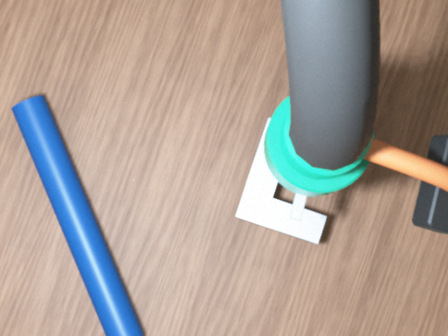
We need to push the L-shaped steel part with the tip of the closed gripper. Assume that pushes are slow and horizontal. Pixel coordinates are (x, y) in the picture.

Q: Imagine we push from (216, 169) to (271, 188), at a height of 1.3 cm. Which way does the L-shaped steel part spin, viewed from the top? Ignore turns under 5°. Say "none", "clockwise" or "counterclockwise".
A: none
